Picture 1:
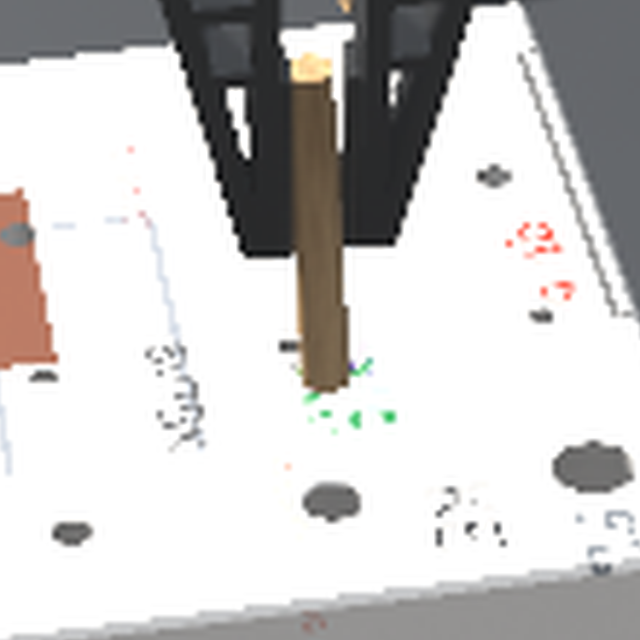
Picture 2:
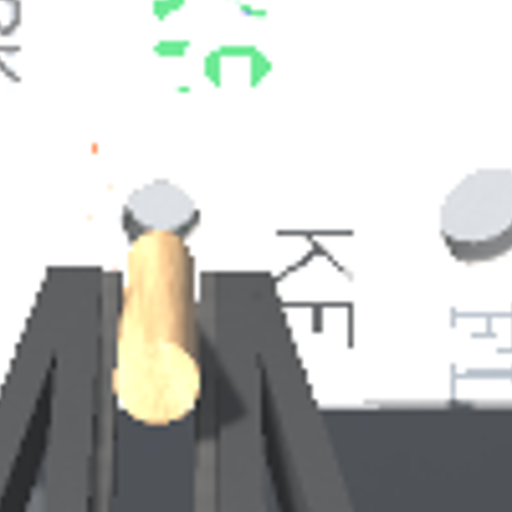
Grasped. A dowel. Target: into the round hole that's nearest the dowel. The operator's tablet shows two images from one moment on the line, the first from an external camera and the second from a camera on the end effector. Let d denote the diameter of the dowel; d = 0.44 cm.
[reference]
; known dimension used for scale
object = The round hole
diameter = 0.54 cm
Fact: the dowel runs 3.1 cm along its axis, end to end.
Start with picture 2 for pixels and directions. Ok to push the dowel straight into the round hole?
Yes. It's lined up and straight, so guide it straight in.

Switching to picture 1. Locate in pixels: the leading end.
[326, 378]

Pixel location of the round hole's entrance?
[333, 499]

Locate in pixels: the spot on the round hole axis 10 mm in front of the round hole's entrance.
[327, 406]

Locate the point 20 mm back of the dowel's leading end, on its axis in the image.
[314, 183]

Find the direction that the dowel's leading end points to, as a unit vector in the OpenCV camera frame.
[0.10, 0.87, 0.48]

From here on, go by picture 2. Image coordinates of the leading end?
[160, 264]

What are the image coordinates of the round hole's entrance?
[161, 222]

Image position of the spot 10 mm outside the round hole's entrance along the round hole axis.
[161, 249]

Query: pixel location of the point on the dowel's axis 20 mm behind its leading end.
[158, 333]

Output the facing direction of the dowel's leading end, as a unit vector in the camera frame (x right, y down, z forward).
[0.00, -0.16, 0.99]

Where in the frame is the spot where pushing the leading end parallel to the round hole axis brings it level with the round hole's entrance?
[161, 227]

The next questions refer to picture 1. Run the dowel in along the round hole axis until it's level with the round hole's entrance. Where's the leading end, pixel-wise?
[333, 502]
